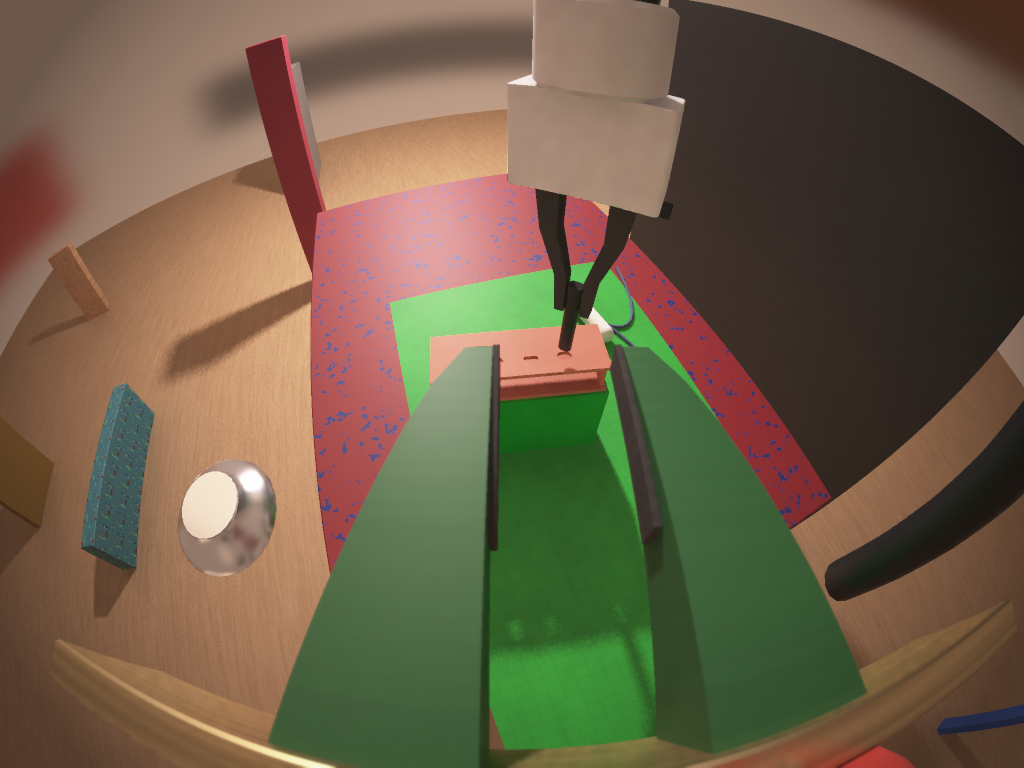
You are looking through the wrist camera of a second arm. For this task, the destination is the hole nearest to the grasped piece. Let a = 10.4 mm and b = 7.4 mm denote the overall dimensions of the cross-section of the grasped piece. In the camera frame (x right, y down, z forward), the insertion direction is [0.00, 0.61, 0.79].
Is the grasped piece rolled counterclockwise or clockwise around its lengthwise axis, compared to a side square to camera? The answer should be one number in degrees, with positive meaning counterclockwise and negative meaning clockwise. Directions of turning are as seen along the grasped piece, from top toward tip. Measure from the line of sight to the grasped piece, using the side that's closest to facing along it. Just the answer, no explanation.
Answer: -11
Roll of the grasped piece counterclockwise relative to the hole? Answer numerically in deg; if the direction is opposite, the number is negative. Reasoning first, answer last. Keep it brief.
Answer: Across its tip, its midline runs from (558, 344) to (571, 349)
Matched to the hole, that would run from (558, 347) to (571, 346)
So it's rolled about 31° clockwise
Answer: -31
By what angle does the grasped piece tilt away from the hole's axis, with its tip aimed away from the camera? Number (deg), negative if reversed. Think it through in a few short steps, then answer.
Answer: Tip at (564, 347)
50 mm back along its center line: (573, 302)
If it were straight, that would be at (571, 296)
The difference has a component of 5.3 px toward the camera
At about 0.95 px/mm, that's 5.3 / 0.95 = 5.6 mm
Its top leans asin(5.6 / 50) = 6° that way, so its tip points away from the camera
Answer: 6
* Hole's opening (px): (564, 355)
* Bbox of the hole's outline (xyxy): [557, 351, 571, 359]
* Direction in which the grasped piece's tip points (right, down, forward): [-0.01, 0.52, 0.86]
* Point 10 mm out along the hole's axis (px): (565, 346)
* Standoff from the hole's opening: 9.8 mm
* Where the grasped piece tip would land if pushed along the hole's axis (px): (563, 355)
